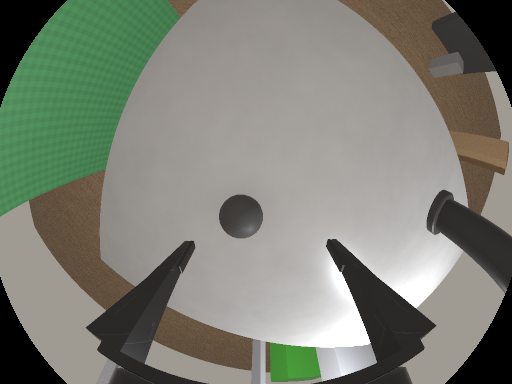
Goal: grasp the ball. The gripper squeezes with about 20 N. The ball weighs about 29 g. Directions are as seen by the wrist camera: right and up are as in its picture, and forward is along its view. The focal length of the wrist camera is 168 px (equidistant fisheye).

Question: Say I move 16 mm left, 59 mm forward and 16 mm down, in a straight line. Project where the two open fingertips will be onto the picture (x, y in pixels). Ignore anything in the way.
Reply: (200, 241) and (289, 241)

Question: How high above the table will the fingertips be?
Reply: 28 mm

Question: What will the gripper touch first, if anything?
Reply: Nothing

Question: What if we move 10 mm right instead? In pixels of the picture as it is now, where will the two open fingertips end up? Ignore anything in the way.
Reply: (207, 245) and (338, 241)

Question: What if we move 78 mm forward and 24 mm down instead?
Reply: (218, 243) and (299, 243)

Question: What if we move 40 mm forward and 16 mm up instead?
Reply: (208, 216) and (310, 215)

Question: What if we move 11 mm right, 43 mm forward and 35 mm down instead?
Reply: (222, 264) and (317, 262)
